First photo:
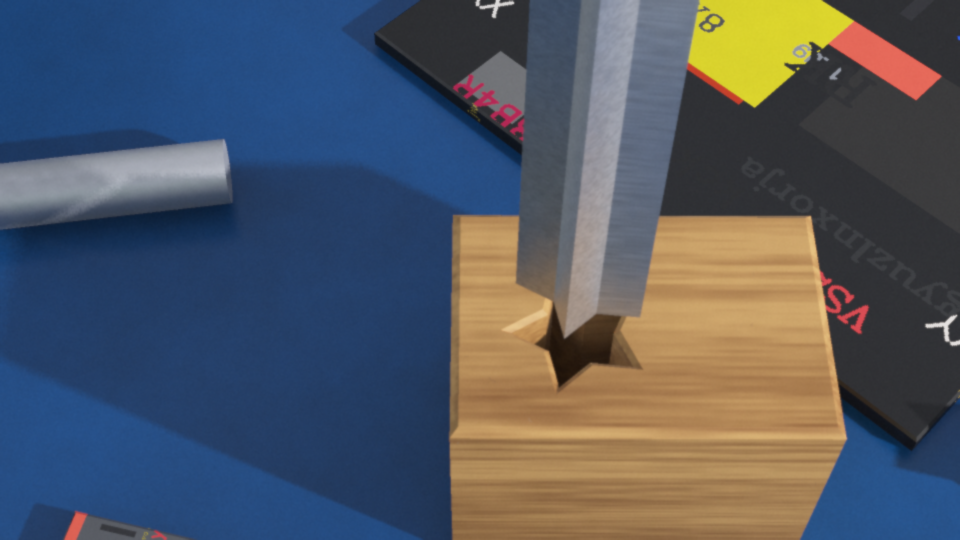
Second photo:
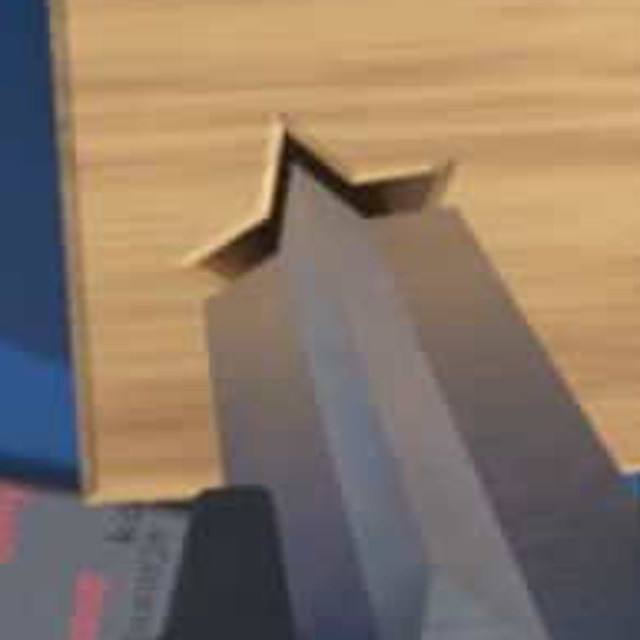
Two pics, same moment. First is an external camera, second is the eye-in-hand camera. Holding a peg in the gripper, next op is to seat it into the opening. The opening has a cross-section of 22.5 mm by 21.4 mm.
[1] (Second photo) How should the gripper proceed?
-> It's lined up and straight, so guide it straight in.
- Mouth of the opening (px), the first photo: (577, 330)
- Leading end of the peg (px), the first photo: (583, 283)
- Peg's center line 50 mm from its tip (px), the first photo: (607, 86)
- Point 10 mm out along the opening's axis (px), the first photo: (581, 299)
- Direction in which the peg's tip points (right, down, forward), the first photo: [-0.01, 0.56, 0.83]
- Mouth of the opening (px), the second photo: (332, 258)
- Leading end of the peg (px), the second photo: (344, 294)
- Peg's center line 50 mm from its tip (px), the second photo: (399, 451)
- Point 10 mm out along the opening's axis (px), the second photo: (340, 281)
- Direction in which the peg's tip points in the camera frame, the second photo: [-0.07, -0.27, 0.96]
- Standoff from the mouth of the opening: 15 mm
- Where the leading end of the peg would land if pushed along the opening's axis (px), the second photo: (332, 259)
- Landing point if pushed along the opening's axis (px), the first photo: (577, 330)
